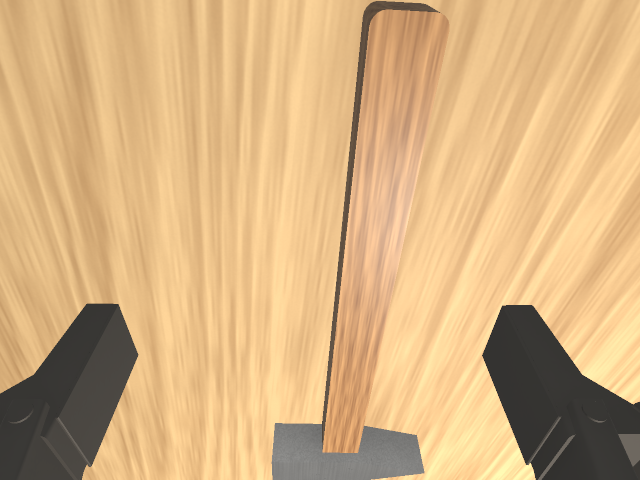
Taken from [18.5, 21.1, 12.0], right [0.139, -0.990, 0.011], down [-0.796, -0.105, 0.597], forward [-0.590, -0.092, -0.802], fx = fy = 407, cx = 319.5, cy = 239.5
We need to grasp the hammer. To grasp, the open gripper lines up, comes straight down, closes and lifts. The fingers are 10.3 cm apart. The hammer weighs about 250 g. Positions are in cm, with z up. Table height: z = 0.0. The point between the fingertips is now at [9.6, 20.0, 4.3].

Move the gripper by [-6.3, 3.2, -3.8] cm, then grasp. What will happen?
A finger hits the hammer on the way in.

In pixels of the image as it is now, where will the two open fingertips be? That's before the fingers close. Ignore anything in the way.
[104, 351] and [338, 351]

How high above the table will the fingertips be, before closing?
0.5 cm

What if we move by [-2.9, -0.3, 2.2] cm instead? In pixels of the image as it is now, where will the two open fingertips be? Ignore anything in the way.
[127, 461] and [490, 459]

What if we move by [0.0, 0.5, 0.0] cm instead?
[110, 329] and [473, 330]
